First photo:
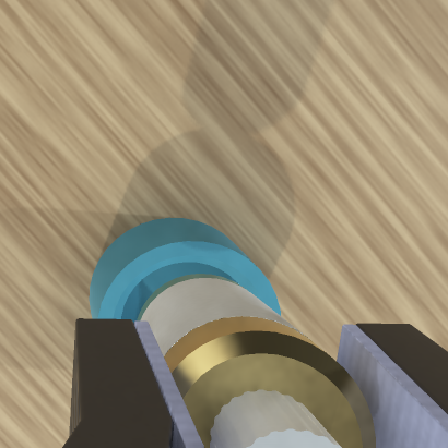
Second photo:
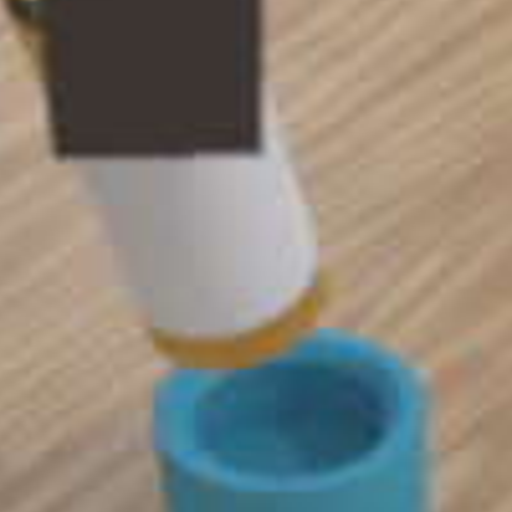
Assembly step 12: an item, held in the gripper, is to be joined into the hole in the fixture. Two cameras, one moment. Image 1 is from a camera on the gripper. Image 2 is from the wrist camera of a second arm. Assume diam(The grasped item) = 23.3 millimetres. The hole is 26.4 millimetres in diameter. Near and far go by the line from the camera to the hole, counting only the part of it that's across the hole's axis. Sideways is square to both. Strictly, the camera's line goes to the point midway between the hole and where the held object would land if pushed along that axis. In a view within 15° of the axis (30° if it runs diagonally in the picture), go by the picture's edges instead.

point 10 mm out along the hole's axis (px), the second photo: [282, 342]

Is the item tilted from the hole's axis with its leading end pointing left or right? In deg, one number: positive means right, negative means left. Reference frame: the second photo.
11

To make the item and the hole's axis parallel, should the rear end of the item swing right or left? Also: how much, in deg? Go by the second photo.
right, 11°
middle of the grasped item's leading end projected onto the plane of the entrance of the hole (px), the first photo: [181, 303]
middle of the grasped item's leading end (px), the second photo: [240, 315]

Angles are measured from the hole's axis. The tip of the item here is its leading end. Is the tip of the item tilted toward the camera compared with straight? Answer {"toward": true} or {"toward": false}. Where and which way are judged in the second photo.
{"toward": false}

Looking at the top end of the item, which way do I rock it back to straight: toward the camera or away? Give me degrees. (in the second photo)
Away from the camera, 8°

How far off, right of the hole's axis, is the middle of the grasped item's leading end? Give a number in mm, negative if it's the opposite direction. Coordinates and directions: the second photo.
-5.0

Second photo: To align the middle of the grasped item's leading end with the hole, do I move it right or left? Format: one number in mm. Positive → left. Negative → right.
-5.0
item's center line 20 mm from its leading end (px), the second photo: [192, 186]
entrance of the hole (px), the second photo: [288, 405]
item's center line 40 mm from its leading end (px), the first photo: [247, 413]
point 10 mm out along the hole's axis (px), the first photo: [201, 351]
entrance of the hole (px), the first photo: [188, 328]
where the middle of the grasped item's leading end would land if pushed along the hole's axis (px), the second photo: [252, 419]
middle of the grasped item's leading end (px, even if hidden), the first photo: [201, 338]

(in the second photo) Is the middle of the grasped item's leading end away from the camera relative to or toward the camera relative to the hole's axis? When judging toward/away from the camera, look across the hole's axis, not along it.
toward

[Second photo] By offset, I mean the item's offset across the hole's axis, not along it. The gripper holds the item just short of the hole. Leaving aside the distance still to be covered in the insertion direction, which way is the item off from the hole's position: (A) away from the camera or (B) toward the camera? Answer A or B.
B

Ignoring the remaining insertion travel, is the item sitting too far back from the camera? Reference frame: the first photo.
No.

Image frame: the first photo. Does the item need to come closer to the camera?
No.
